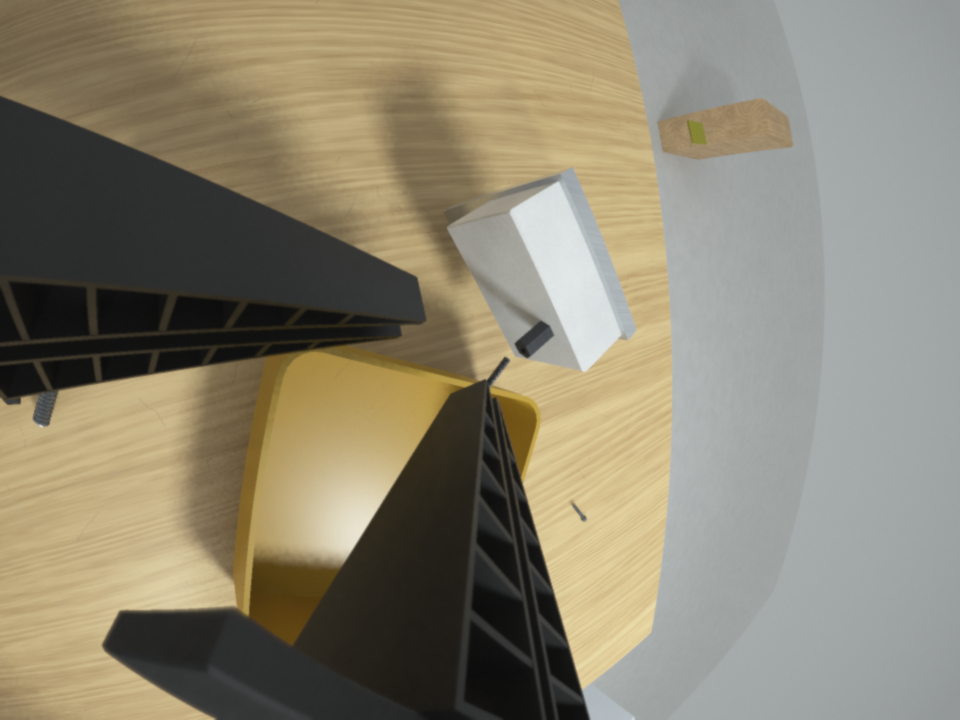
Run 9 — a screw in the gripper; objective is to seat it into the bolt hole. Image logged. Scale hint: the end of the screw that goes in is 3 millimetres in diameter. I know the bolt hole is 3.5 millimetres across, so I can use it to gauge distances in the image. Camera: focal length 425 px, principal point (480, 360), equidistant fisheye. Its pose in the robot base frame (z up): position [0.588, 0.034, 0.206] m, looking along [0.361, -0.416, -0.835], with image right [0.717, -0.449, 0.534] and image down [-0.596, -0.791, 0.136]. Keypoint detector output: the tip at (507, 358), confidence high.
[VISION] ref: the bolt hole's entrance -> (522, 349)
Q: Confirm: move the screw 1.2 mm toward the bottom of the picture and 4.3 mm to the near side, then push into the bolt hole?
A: Not yet. That move goes the wrong way. Swing the screw's tail end 12° toward the top of the picture and 6° to the near side, pivoting on its tip. Move the screw 1.2 mm toward the bottom of the picture and 4.3 mm to the far side. Then guide it straight in.

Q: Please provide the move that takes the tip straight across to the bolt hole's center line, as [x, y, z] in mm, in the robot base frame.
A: [0.0, -3.1, -3.2]

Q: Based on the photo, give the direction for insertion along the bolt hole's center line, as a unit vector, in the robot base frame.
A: [1.00, 0.00, 0.00]

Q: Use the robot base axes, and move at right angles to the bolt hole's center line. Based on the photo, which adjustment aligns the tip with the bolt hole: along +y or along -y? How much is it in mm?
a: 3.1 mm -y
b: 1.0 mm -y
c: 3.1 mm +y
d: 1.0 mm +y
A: a

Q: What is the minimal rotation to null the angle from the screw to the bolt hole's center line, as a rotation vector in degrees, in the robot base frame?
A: [0, -1, -13]

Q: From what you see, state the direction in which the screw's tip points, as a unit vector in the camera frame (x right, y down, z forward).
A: [0.59, -0.76, 0.27]

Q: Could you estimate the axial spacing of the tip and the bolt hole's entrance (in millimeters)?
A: 9.1

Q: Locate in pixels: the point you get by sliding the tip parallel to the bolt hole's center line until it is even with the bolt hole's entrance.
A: (524, 344)

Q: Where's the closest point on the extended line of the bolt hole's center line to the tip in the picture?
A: (506, 364)
